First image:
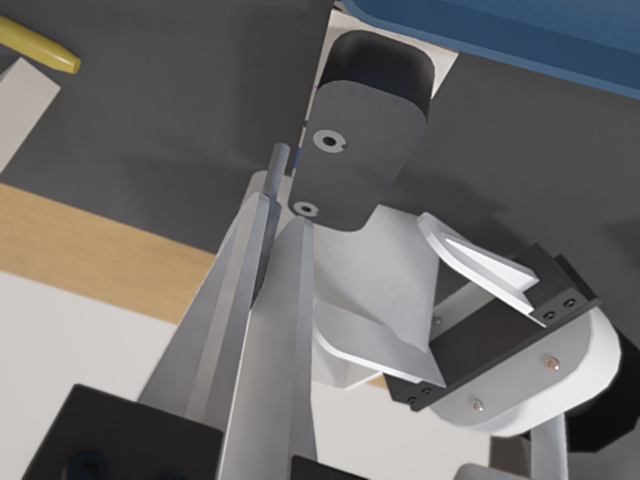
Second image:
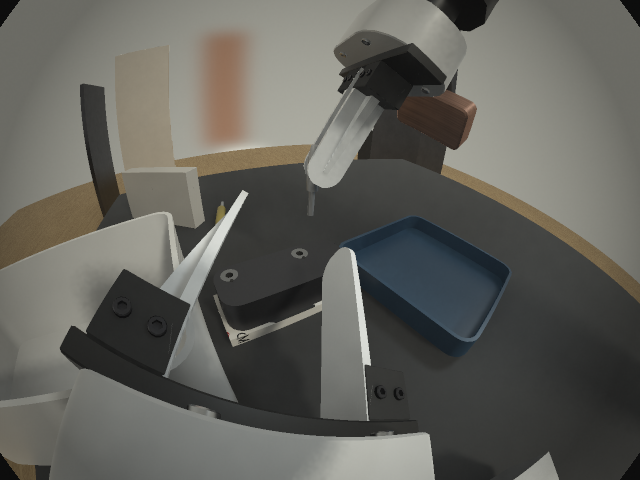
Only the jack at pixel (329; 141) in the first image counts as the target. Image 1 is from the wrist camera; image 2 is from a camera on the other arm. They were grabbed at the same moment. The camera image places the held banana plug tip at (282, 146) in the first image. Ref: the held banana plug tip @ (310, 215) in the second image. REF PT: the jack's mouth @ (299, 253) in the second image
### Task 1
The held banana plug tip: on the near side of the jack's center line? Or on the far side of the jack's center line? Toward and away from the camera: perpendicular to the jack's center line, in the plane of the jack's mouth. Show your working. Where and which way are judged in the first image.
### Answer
The first image: tip at (282, 146), jack at (329, 141)
The second image: tip at (310, 215), jack at (299, 253)
Let g be the gap along the axis, d the offset away from the first image's camera, and s the offset to the right in the first image
s ≈ -12.0 mm
In the first image it looks 4.7 mm out along the axis: 0.78 g + 0.63 d + 0.04 s = 4.7
In the second image it looks 24.0 mm out along the axis: 0.81 g - 0.27 d - 0.52 s = 24.0
Solving: g = 17.5 mm, d = -13.4 mm
Answer: near side
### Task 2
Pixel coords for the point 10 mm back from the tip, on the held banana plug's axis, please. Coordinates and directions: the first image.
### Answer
(274, 177)
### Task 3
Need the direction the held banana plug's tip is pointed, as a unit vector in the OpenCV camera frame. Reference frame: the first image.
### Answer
[0.18, -0.88, 0.43]
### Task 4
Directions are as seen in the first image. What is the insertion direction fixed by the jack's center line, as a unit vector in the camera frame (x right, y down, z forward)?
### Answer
[0.24, -0.86, 0.44]
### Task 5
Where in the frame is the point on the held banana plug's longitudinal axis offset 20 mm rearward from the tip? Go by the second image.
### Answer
(312, 186)
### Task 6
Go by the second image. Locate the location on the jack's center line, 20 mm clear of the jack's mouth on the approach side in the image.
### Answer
(299, 224)
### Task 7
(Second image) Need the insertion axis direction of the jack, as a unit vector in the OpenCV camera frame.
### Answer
[-0.06, 0.84, 0.53]
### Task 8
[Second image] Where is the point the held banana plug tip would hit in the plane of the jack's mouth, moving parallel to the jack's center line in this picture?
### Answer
(309, 238)
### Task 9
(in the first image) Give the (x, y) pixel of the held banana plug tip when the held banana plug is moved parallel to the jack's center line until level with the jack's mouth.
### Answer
(300, 98)
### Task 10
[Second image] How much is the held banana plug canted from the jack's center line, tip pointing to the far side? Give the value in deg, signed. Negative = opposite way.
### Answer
+3
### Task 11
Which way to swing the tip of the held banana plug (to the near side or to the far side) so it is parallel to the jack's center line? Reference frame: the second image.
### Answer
near side
